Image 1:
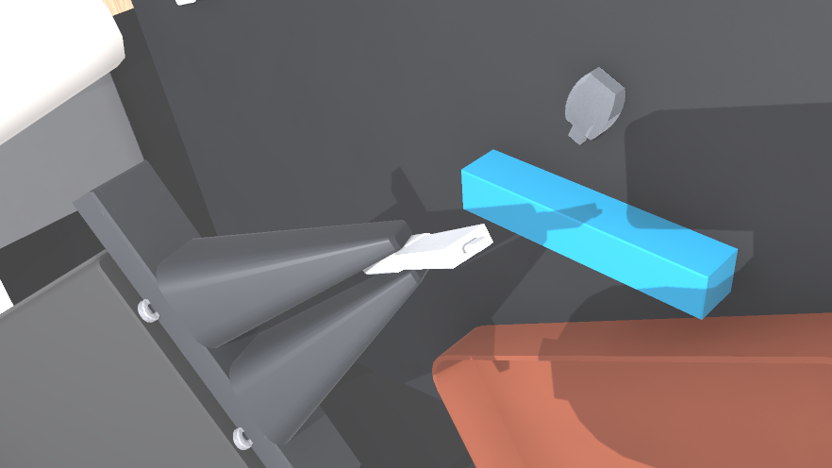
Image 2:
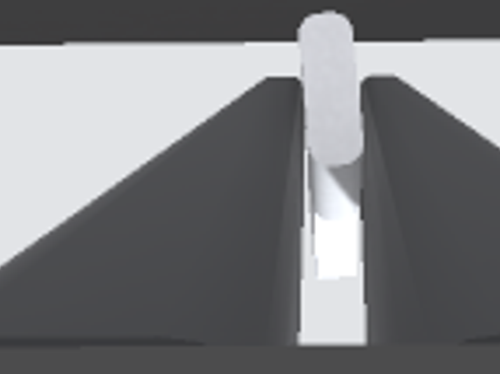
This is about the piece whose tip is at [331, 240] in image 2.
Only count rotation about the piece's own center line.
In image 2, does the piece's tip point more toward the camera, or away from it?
Away
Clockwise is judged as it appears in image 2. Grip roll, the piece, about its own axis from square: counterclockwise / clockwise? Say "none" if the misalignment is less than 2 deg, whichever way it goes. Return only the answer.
Counterclockwise
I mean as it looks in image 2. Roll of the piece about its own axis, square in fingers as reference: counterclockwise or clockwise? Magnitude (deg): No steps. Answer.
Counterclockwise, 5 deg
